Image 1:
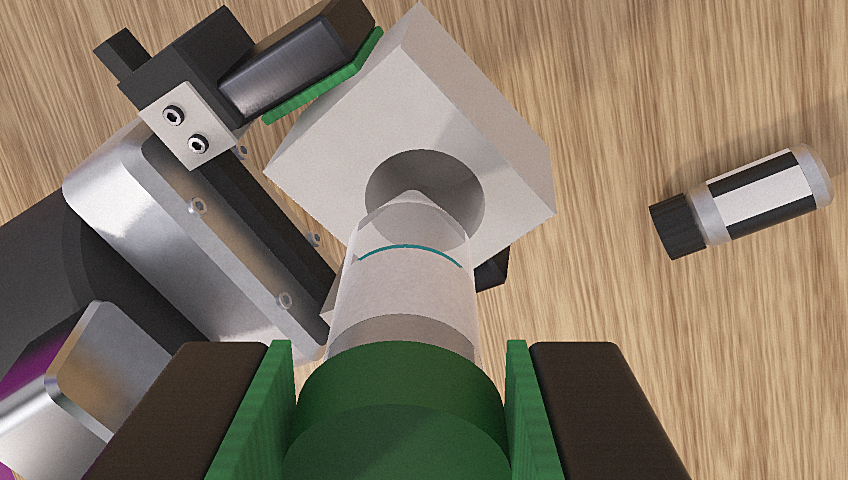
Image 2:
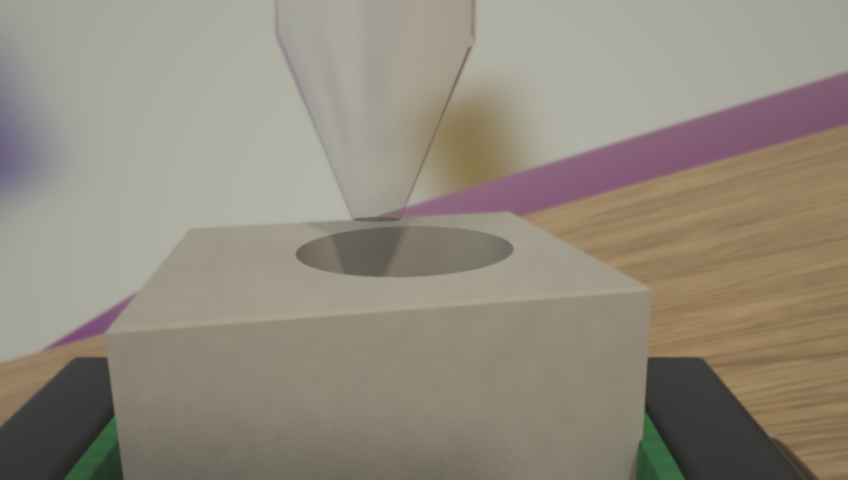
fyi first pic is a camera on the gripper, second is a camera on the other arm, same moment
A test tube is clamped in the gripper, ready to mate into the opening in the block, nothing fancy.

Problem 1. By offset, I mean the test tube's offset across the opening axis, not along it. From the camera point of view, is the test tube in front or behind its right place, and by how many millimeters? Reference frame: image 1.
In front, 2.0 mm

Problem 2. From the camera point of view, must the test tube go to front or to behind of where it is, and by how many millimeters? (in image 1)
To behind, 2.0 mm

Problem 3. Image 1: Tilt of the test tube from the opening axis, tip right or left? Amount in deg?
5° left

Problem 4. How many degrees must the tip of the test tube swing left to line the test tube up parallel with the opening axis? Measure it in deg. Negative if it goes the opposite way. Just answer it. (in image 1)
-5

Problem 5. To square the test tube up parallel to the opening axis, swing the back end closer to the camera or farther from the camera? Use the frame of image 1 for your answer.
farther

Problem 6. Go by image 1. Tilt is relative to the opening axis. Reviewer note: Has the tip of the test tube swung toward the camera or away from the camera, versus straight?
The tip has swung 2° away from the camera.
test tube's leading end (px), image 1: (412, 201)
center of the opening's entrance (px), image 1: (424, 204)
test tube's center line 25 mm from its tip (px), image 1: (408, 274)
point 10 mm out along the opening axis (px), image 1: (419, 230)
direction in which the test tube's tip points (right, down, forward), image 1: [0.01, -0.54, 0.84]
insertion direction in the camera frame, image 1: [0.10, -0.56, 0.82]
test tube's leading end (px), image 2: (376, 219)
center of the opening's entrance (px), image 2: (405, 247)
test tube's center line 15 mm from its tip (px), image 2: (376, 85)
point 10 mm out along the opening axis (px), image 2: (402, 161)
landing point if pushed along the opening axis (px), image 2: (377, 248)
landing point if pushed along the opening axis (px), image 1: (414, 193)

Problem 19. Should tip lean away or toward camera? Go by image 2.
away

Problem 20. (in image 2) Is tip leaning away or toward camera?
toward

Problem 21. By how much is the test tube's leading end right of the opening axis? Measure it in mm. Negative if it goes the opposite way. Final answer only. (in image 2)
-3.2

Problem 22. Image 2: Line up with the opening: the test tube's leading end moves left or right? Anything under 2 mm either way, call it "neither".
right
